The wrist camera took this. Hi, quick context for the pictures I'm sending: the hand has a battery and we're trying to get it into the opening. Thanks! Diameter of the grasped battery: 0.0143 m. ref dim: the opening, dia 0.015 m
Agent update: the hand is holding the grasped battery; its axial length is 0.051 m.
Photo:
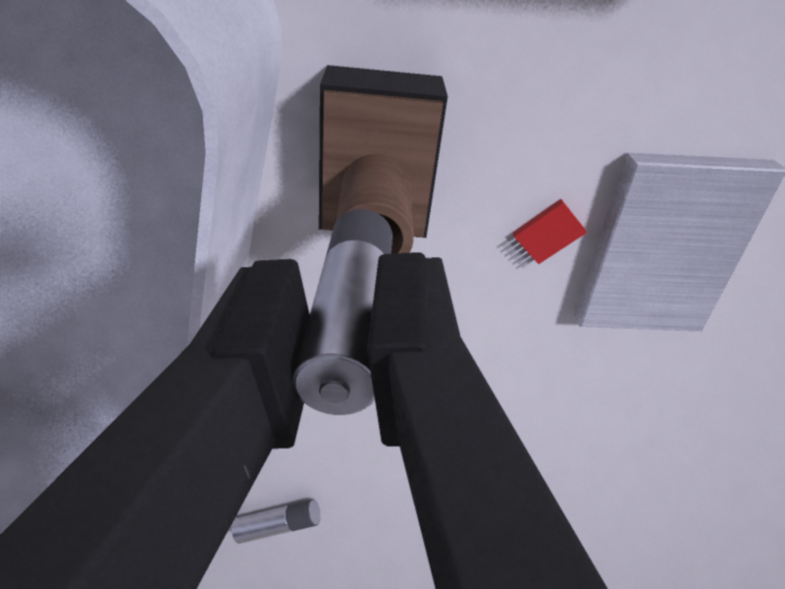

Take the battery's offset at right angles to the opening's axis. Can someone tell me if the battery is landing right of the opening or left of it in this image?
It's landing left of it.

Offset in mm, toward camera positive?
4.9 mm

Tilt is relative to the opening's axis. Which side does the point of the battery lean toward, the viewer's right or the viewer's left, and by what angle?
The viewer's right, 2.6°
